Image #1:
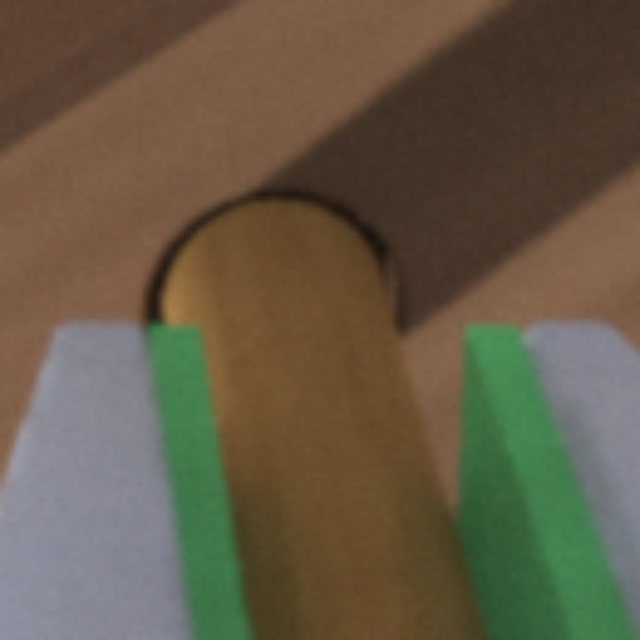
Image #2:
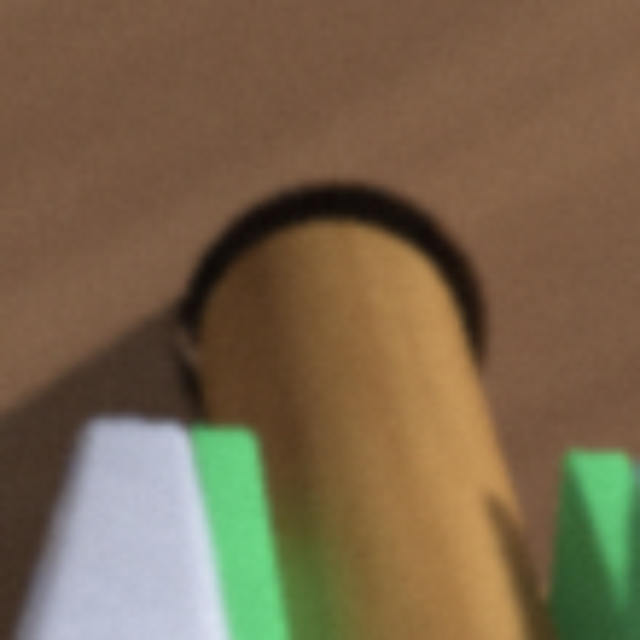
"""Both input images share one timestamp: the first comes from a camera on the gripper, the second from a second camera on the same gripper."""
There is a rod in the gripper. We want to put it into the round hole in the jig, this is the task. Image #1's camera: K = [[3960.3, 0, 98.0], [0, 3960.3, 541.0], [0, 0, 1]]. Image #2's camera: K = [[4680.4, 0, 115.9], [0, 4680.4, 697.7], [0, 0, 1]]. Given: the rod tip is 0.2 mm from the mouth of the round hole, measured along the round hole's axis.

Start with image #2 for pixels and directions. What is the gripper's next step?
It's lined up and straight, so slide it straight in.
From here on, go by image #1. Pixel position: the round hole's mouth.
[275, 316]
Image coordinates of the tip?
[274, 305]
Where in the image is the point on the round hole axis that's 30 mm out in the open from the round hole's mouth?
[332, 587]
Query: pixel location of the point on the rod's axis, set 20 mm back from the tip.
[310, 475]
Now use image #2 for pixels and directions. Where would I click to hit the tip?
[329, 349]
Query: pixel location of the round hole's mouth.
[329, 334]
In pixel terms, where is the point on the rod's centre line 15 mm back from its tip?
[361, 489]
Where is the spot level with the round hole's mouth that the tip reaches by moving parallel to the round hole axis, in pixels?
[329, 348]
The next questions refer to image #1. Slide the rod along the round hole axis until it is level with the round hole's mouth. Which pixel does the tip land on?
[274, 304]
